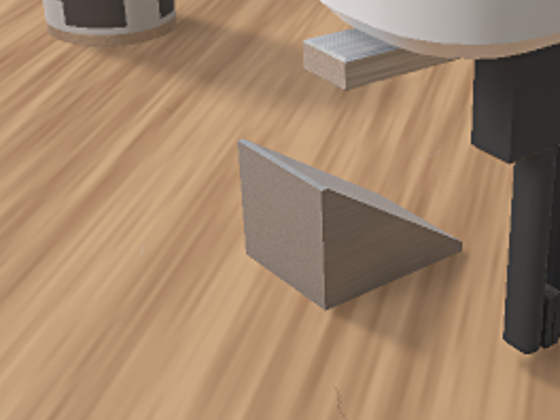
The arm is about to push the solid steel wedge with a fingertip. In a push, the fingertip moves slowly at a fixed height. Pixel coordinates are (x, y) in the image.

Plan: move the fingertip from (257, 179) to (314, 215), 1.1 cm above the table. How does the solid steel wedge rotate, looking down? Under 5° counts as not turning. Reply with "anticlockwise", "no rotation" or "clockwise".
no rotation
